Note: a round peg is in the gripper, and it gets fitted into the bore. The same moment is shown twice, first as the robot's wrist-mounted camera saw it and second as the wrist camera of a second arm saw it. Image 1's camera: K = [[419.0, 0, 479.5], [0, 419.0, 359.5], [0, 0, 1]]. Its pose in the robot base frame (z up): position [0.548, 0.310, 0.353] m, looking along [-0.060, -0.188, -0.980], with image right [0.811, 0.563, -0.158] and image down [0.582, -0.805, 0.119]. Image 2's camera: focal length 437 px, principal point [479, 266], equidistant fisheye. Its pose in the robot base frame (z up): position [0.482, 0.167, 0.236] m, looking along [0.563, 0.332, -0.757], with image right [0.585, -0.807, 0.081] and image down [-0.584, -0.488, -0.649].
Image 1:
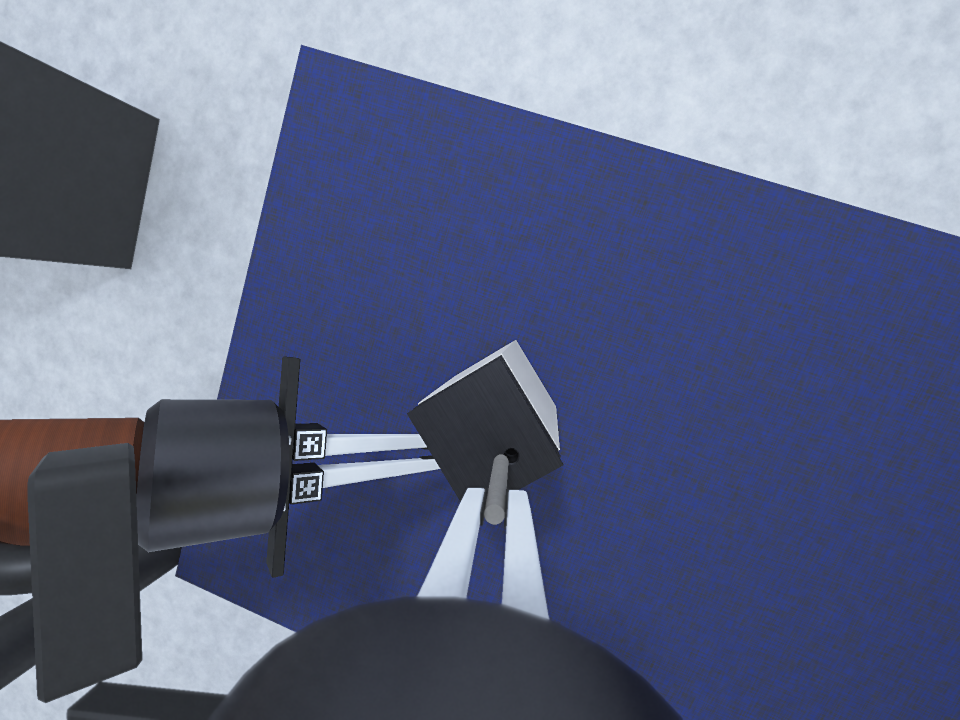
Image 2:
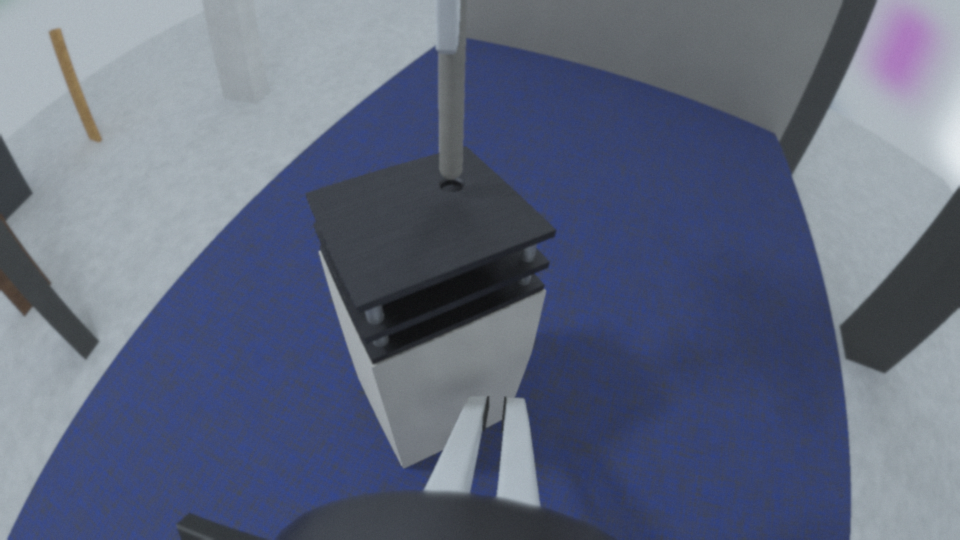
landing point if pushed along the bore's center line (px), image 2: [451, 192]
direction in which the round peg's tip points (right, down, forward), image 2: [-0.04, 0.70, 0.71]
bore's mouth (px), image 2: [451, 184]
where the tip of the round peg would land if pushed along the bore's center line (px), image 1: [501, 456]
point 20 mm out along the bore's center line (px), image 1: [510, 469]
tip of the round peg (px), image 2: [451, 177]
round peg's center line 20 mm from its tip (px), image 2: [451, 123]
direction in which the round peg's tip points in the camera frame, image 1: [0.09, -0.08, 0.99]
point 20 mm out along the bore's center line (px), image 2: [451, 133]
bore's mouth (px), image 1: [511, 456]
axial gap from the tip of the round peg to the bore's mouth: 0.0062 m
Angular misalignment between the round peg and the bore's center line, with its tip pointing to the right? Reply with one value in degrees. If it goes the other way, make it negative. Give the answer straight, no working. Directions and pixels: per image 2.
0
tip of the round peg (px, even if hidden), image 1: [501, 459]
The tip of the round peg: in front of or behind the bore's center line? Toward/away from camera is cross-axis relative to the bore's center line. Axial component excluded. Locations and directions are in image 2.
in front
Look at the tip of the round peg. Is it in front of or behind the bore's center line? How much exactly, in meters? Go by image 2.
0.0048 m in front
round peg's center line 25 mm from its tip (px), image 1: [499, 477]
